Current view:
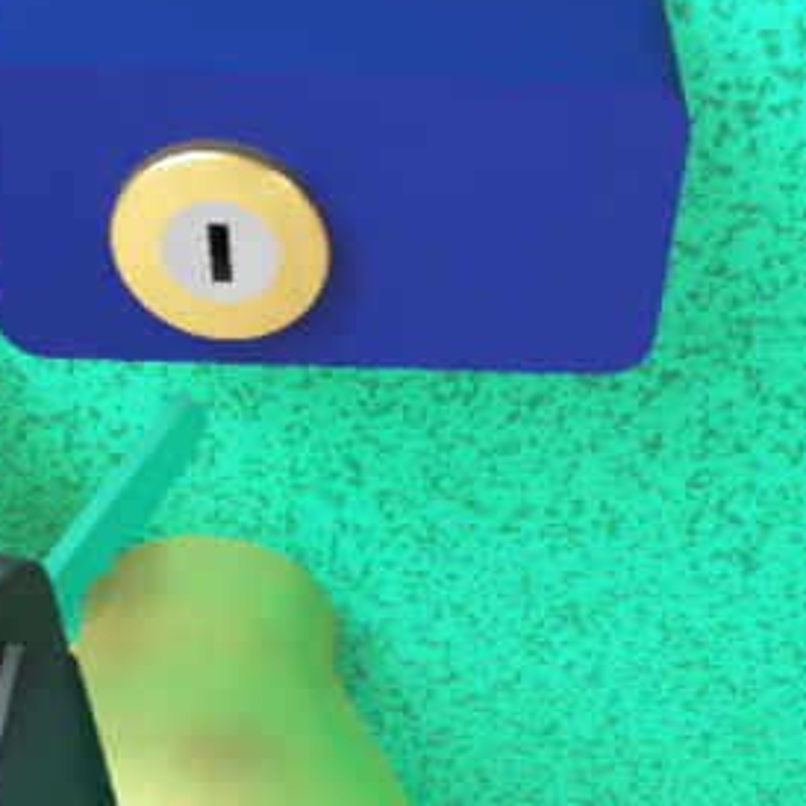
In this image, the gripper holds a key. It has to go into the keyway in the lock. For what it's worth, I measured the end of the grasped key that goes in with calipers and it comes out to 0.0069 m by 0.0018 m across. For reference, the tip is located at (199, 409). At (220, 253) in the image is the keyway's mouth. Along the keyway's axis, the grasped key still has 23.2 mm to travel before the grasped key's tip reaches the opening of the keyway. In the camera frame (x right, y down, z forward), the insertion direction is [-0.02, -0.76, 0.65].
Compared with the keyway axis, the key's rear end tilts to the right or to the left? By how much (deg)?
left, 20 degrees
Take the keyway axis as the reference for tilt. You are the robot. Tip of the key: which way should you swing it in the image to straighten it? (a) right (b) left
b
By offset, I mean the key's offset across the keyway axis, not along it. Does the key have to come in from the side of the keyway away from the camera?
Yes
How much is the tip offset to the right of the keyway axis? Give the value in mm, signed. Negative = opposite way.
+0.4
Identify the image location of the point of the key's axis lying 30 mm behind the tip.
(46, 610)
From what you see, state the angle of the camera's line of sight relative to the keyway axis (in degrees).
35 degrees
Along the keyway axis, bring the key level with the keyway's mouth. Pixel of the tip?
(220, 272)
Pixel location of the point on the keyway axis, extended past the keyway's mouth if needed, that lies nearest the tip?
(198, 389)
